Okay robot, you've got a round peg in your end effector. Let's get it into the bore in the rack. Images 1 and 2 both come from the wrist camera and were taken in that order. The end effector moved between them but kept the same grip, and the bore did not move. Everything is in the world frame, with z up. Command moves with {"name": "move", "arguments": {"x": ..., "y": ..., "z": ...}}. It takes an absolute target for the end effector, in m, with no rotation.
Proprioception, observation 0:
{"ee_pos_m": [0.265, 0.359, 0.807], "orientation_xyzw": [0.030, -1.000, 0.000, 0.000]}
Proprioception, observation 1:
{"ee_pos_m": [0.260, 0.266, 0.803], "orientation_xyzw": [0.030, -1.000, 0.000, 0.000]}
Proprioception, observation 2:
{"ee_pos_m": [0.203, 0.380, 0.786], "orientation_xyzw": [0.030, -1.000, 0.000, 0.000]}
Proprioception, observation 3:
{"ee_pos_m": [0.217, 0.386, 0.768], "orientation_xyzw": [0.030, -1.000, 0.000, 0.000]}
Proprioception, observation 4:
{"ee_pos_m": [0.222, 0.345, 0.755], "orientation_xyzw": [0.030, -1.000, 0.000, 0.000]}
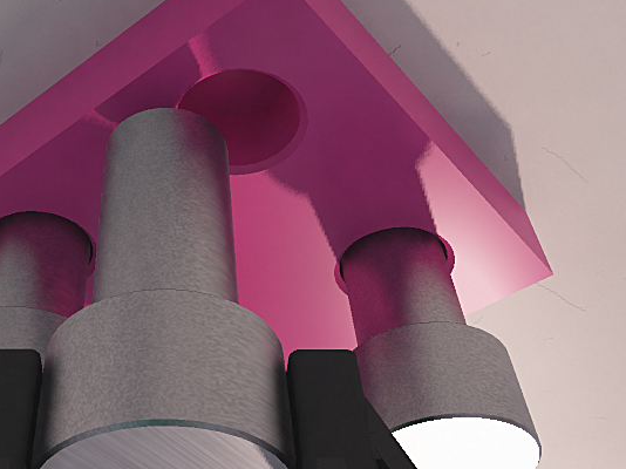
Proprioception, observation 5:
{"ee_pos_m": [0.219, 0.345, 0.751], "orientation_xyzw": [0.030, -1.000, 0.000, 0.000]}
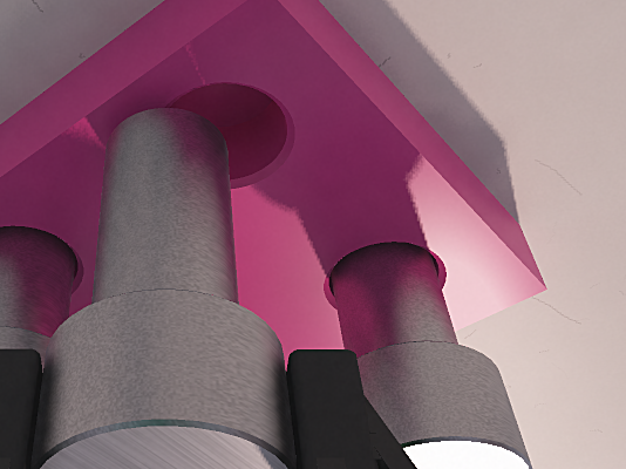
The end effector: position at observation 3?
[0.217, 0.386, 0.768]
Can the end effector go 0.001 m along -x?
{"name": "move", "arguments": {"x": 0.218, "y": 0.345, "z": 0.751}}
